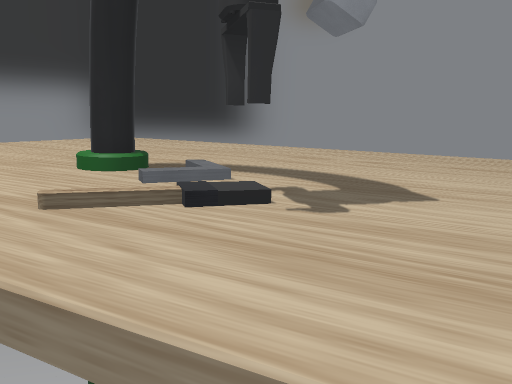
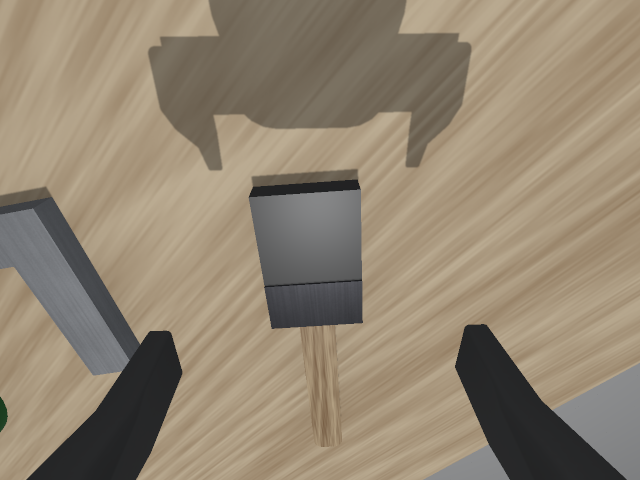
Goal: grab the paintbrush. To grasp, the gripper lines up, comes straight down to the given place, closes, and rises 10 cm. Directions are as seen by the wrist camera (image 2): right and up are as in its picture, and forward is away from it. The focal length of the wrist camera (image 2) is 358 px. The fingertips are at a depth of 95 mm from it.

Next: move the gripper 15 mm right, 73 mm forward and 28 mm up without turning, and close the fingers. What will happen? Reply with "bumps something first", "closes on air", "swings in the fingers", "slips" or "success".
bumps something first
